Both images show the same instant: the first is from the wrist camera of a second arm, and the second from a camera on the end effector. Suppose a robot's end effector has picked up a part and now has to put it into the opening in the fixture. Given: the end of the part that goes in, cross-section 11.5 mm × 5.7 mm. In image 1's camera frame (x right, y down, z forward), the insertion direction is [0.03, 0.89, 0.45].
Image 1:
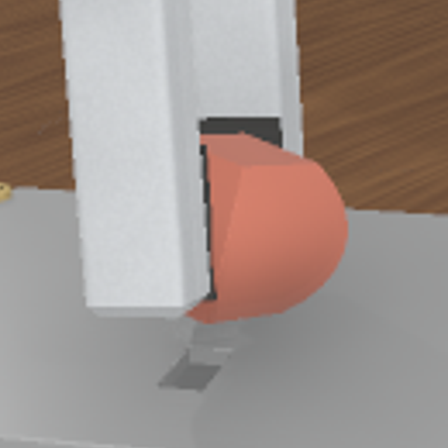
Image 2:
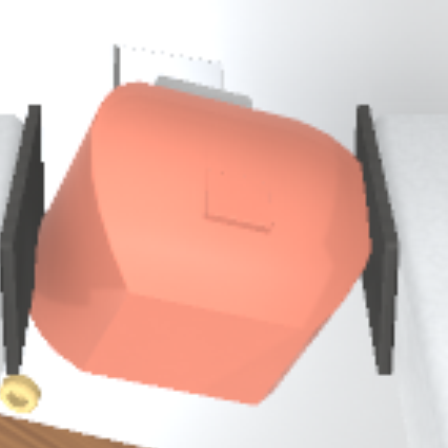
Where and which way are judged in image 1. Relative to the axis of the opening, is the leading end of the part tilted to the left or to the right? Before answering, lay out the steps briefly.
Leading end at [199, 336]
30 mm back along its center line: [243, 149]
If it were straight, that would be at [181, 152]
The difference has a component of 63.0 px to the right
At about 6.79 px/mm, that's 63.0 / 6.79 = 9.3 mm
Its rear end leans asin(9.3 / 30) = 18° that way, so its leading end points to the left
Answer: left
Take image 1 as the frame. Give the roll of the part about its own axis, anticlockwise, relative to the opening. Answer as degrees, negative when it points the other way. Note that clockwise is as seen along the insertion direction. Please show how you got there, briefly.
Across its leading end, its midline runs from [186, 329] to [212, 342]
Matched to the opening, that would run from [183, 330] to [215, 341]
So it's rolled about 20° clockwise
Answer: -20
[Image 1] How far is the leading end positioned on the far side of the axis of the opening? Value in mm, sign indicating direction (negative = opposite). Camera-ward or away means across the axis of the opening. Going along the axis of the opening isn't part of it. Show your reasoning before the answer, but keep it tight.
Image 1: leading end at [199, 336], opening at [195, 368]
Image 2: leading end at [196, 100], opening at [166, 80]
Let g be the gap along the axis, d the offset away from image 1's camera, and s the offset to the right in image 1
s ≈ 1.2 mm
In image 1 it looks 4.9 mm out along the axis: 0.89 g + 0.45 d = 4.9
In image 2 it looks 0.6 mm out along the axis: 0.63 g - 0.51 d + 0.59 s = 0.6
Solving: g = 3.3 mm, d = 4.3 mm
Answer: +4.3
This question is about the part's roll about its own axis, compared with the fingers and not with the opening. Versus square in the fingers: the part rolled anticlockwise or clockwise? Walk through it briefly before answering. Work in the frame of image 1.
Across its leading end, its midline runs from [186, 329] to [212, 342]
Square in the fingers, that would run from [183, 330] to [215, 341]
So it's rolled about 20° clockwise
Answer: clockwise
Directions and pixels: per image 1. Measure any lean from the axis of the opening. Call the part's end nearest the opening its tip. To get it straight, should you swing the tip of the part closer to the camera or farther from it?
farther
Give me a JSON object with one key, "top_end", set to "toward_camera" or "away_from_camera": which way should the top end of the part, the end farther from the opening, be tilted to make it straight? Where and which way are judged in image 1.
{"top_end": "toward_camera"}
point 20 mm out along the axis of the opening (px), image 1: [182, 248]
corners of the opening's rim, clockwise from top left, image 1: [188, 347], [232, 351], [202, 390], [156, 386]
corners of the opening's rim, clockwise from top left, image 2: [113, 46], [221, 64], [219, 115], [113, 96]
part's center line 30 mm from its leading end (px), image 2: [195, 351]
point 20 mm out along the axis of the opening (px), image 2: [118, 194]
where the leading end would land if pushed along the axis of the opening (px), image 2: [202, 83]
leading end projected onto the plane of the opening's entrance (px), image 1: [201, 355]
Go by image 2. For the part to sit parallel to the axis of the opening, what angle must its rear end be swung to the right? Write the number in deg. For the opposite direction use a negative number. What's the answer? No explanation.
-17
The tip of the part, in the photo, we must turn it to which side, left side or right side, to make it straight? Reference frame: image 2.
right
